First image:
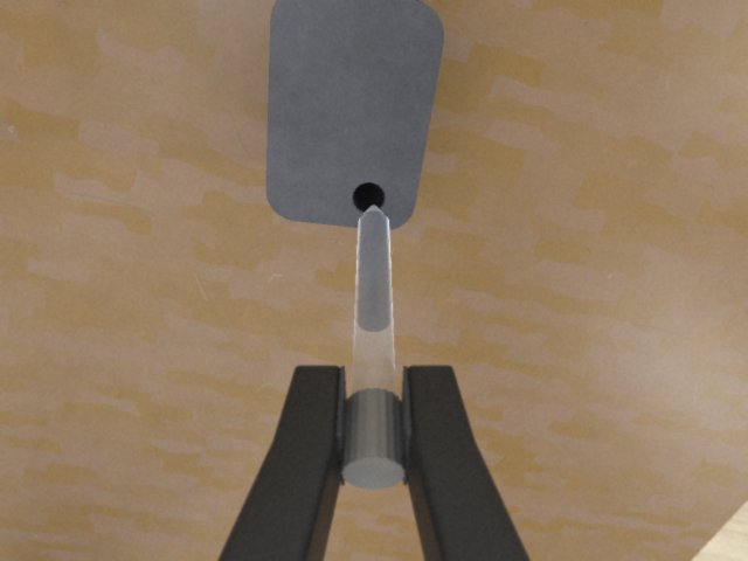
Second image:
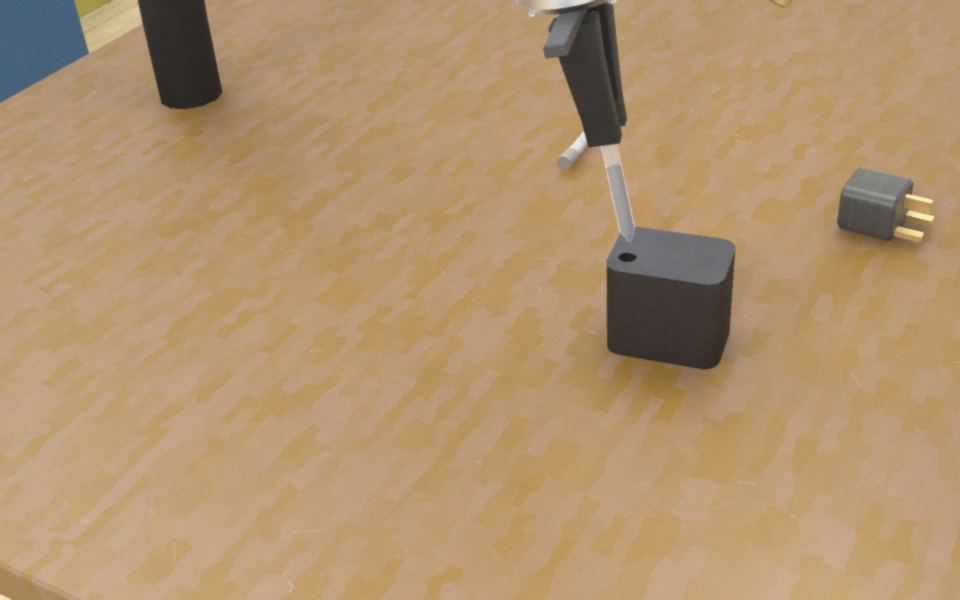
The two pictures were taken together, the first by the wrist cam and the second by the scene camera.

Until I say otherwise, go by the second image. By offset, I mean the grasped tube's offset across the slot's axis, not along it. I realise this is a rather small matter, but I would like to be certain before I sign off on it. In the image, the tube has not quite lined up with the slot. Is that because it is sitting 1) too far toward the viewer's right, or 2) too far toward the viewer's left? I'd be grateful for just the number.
1
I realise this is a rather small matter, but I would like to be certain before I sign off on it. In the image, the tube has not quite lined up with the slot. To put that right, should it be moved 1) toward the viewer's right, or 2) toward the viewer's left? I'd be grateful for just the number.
2
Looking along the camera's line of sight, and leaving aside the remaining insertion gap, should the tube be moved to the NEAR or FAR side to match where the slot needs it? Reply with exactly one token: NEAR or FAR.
FAR
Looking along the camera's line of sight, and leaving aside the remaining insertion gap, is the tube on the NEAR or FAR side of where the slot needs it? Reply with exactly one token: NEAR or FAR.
NEAR
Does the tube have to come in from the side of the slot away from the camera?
No
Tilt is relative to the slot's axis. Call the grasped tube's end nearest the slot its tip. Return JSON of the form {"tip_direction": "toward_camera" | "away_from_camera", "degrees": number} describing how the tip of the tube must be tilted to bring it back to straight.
{"tip_direction": "away_from_camera", "degrees": 3}
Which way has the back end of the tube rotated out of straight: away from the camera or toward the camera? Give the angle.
Away from the camera, 3°
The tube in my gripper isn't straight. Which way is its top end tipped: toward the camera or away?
Away from the camera.
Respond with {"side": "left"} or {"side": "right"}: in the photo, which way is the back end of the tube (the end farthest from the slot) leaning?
{"side": "left"}
